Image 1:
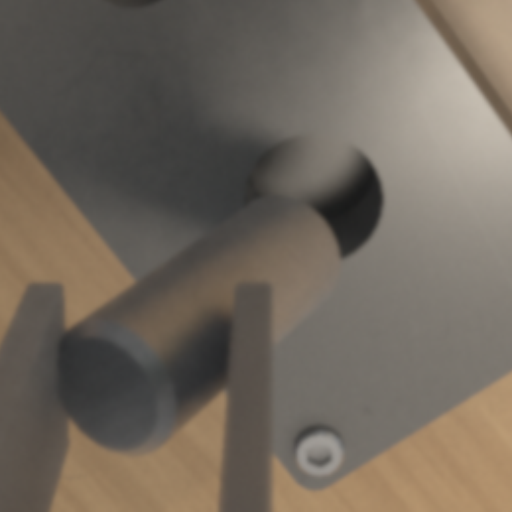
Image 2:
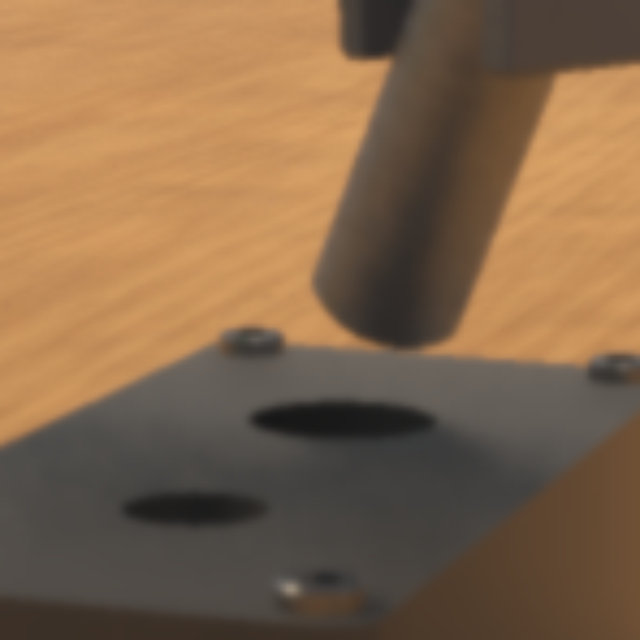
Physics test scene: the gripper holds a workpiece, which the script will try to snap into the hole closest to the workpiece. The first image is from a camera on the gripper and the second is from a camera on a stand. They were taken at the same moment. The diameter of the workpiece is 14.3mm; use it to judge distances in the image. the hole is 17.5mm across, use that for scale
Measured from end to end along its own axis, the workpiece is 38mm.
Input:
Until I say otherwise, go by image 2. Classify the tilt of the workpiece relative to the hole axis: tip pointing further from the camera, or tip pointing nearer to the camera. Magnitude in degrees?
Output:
further, 21.9°

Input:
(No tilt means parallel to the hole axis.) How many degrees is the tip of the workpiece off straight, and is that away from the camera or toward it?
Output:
21.9°, away from the camera

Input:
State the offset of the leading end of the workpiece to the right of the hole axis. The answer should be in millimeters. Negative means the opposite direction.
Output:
3.5

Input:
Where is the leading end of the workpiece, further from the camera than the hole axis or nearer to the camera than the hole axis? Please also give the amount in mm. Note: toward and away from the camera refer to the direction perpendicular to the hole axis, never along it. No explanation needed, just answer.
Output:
nearer, 1.0 mm
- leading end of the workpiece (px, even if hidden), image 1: (290, 248)
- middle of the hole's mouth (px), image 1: (313, 200)
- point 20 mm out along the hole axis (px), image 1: (315, 264)
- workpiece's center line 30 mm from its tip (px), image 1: (151, 358)
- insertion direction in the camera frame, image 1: [0.02, -0.24, 0.97]
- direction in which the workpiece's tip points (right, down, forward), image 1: [0.48, -0.24, 0.84]
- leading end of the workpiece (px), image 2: (381, 311)
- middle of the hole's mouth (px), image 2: (342, 419)
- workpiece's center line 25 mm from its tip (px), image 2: (468, 84)
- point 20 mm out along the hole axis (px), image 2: (345, 205)
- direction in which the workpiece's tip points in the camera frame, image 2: [-0.32, 0.85, 0.42]
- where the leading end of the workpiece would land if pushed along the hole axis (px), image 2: (379, 422)
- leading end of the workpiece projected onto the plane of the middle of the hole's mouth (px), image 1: (291, 216)

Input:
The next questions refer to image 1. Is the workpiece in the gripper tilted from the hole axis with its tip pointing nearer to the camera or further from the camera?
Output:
nearer
